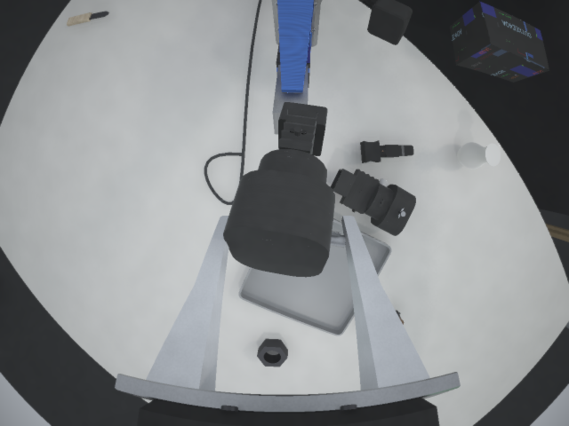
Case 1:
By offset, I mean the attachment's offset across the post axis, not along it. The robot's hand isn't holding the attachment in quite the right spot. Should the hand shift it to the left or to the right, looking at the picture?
It should shift it to the left.
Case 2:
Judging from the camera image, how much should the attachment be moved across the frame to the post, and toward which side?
9.4 mm toward the left
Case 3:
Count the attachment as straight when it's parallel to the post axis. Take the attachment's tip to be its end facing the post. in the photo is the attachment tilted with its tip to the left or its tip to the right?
right
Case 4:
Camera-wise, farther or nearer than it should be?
Nearer
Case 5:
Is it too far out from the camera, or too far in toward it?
Too far in toward the camera, 9.2 mm.
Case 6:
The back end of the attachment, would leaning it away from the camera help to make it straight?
Yes
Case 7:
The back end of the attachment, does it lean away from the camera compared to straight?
No
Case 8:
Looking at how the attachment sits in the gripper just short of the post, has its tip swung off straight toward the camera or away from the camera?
Its tip has swung 7° away from the camera.
